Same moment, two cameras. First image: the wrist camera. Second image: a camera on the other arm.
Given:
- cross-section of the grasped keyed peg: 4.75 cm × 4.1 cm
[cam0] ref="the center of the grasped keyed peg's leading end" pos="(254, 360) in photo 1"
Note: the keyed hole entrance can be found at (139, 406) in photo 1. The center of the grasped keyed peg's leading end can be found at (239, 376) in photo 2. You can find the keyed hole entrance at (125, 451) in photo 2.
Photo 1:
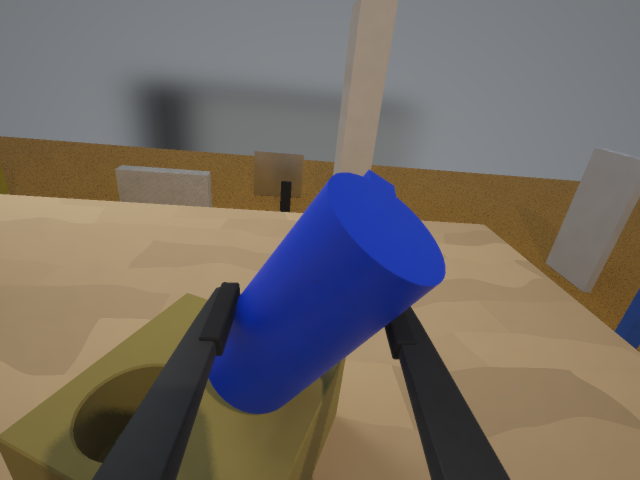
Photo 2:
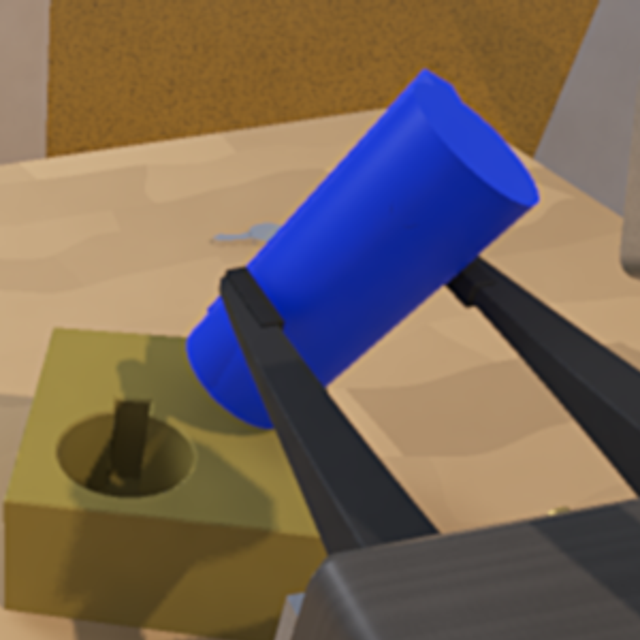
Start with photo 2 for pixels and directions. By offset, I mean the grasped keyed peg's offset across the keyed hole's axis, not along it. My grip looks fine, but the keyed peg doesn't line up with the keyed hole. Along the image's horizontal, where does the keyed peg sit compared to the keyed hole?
To the right of it.
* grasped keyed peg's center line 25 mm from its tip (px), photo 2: (299, 317)

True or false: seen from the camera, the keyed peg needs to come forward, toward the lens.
True

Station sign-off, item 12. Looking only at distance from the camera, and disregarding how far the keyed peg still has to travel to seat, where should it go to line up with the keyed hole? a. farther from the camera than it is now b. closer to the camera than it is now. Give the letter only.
b
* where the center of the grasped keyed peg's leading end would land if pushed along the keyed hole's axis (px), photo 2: (233, 404)
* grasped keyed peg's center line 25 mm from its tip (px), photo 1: (285, 329)

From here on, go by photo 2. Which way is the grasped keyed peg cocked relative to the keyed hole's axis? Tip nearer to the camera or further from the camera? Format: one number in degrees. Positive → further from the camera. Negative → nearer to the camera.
1
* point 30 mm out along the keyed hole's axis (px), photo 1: (128, 344)
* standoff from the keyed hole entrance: 10.6 mm
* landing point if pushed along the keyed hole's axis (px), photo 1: (253, 380)
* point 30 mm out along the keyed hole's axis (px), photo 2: (135, 366)

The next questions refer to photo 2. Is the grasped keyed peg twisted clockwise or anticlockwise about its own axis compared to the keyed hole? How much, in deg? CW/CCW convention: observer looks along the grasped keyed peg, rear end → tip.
21 degrees anticlockwise

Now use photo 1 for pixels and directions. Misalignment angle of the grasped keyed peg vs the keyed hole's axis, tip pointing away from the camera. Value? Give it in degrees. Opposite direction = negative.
22
